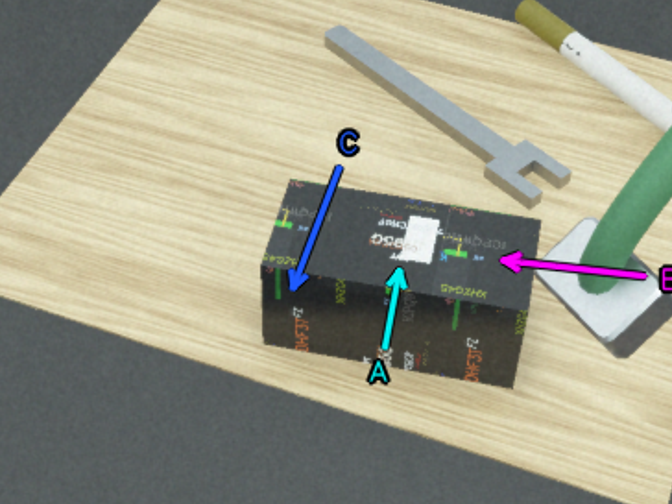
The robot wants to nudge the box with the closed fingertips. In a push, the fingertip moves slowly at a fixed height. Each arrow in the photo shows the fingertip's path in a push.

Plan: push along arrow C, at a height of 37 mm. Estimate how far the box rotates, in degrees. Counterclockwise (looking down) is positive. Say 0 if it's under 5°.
42
